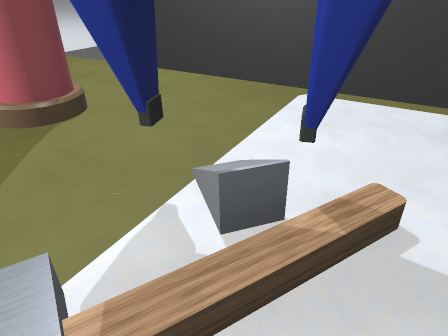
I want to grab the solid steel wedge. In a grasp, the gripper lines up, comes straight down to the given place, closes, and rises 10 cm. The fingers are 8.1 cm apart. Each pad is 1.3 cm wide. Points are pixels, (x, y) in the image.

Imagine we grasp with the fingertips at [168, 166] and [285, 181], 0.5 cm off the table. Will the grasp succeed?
No
